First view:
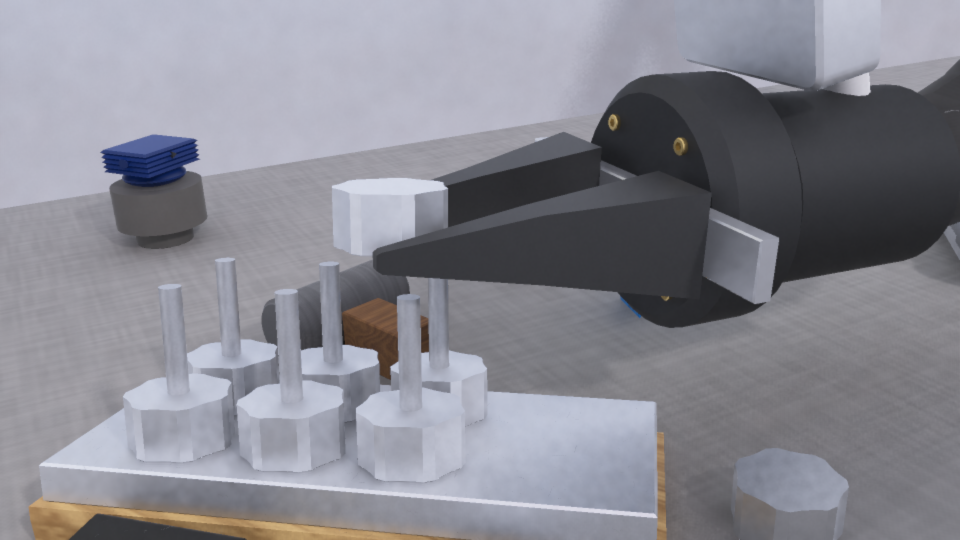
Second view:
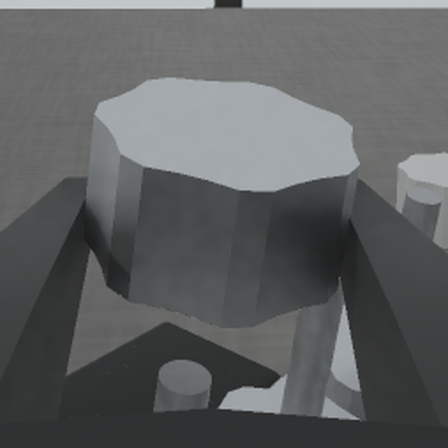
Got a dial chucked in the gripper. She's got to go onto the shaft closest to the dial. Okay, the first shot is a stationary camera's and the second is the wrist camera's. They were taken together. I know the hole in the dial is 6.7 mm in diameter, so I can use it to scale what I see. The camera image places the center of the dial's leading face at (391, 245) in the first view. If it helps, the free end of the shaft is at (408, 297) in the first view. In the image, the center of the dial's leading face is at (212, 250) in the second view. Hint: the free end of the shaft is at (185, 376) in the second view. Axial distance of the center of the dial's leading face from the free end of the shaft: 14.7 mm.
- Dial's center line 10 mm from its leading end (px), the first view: (391, 208)
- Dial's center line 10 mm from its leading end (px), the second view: (223, 174)
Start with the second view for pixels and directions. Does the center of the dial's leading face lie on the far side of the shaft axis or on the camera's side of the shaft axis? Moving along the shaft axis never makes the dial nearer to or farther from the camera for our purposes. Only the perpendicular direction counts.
Far side
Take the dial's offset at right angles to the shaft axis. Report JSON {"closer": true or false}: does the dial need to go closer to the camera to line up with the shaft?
{"closer": true}
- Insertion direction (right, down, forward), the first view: [0.00, 0.97, 0.23]
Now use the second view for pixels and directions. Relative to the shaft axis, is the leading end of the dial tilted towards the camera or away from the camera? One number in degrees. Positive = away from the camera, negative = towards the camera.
0.5
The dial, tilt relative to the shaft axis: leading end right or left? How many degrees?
0.7° right
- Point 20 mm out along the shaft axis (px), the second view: (208, 226)
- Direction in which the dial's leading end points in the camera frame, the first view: [-0.01, 0.97, 0.24]
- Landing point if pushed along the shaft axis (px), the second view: (195, 356)
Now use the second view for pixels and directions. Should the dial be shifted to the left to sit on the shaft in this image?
Yes
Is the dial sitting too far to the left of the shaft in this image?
No
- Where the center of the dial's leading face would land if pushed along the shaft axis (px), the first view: (393, 297)
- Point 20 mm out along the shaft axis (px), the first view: (406, 225)
